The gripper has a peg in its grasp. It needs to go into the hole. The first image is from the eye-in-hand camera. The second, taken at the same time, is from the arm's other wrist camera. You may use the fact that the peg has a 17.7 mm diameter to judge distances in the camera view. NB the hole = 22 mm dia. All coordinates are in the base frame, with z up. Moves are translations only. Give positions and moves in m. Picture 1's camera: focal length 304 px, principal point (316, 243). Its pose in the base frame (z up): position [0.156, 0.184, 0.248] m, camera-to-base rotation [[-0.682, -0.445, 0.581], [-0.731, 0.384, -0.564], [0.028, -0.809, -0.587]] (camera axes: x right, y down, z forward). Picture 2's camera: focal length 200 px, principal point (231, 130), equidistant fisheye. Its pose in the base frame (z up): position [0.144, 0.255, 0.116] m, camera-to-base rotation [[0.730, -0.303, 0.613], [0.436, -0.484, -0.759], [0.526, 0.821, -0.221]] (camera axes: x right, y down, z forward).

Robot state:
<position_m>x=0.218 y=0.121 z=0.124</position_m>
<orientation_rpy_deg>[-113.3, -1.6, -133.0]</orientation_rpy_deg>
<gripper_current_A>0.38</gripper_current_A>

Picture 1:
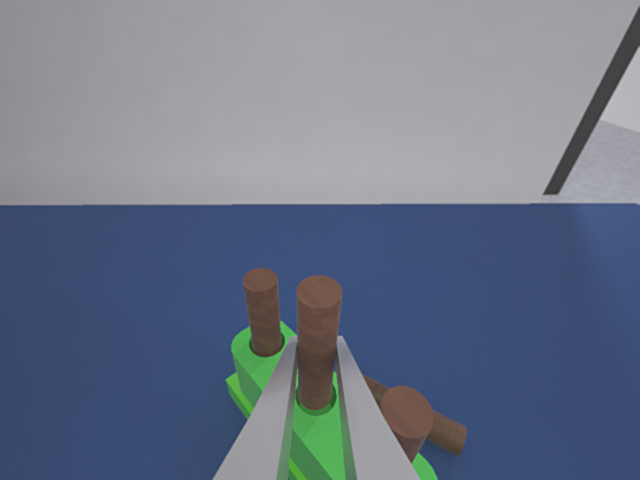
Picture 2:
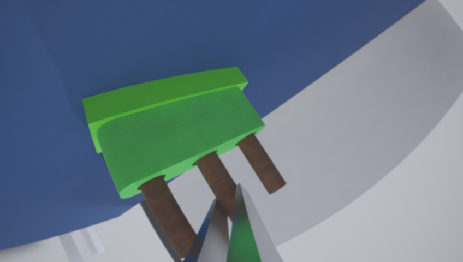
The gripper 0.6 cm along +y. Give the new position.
x=0.218 y=0.127 z=0.124
